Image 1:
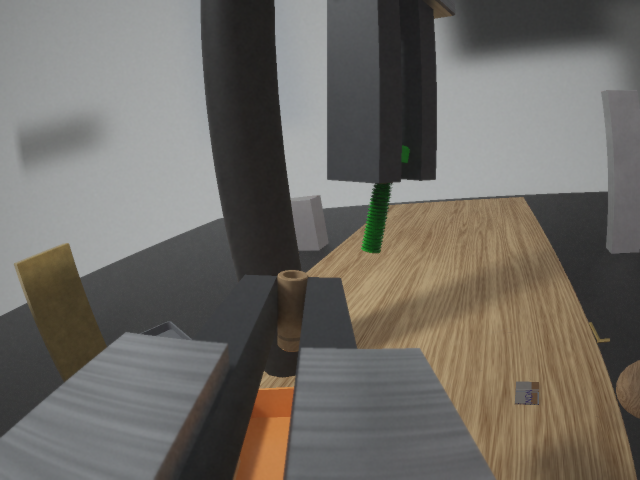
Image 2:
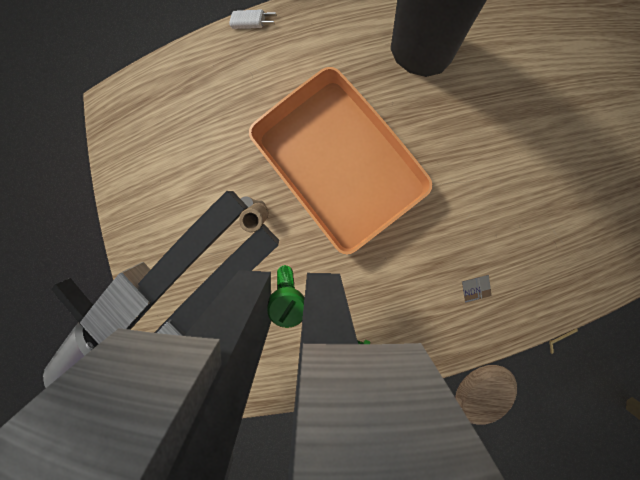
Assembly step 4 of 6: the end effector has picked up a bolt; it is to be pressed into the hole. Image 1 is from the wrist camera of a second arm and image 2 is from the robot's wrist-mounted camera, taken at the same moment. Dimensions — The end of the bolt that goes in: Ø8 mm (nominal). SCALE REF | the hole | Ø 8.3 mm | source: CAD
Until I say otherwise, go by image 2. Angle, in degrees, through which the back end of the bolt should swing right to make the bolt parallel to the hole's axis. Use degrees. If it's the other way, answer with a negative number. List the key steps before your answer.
Tip at (285, 272)
30 mm back along its center line: (286, 299)
If it were straight, that would be at (281, 294)
The difference has a component of 5.1 px right
At about 2.46 px/mm, that's 5.1 / 2.46 = 2.1 mm
Its back end leans asin(2.1 / 30) = 4° that way, so its tip points left
Final answer: -4
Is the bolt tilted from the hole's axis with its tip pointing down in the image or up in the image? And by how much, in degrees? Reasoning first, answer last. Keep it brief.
Tip at (285, 272)
30 mm back along its center line: (286, 299)
If it were straight, that would be at (281, 294)
The difference has a component of 5.1 px down in the image
At about 2.3 px/mm, that's 5.1 / 2.3 = 2.2 mm
Its back end leans asin(2.2 / 30) = 4° that way, so its tip points up in the image
Final answer: 4° up
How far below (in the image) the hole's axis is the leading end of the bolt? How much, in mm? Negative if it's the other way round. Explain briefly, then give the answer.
Tip at (285, 272), hole at (250, 220)
Gap along the axis ≈ 12.3 mm
Pushed straight in, it lands at (286, 265)
Its miss has a component of 45.2 px down in the image
Scale that way ≈ 1.9 px/mm
Offset = 45.2 / 1.9 = 23.8 mm
Final answer: +23.8
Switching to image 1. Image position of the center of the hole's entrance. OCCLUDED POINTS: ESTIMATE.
(293, 274)
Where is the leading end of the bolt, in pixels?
(370, 250)
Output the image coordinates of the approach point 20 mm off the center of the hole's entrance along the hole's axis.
(294, 225)
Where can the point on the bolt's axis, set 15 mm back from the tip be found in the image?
(377, 212)
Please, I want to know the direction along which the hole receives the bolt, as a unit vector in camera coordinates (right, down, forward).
[-0.05, 0.97, 0.24]
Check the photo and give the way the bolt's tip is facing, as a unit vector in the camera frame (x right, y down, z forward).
[-0.15, 0.96, 0.23]
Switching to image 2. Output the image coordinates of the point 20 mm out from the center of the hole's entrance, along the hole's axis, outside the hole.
(243, 227)
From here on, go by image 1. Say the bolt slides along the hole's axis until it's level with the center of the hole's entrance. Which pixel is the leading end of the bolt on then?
(367, 280)
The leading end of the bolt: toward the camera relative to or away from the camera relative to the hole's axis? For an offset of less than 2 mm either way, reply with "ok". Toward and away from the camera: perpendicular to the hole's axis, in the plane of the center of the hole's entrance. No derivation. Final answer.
ok
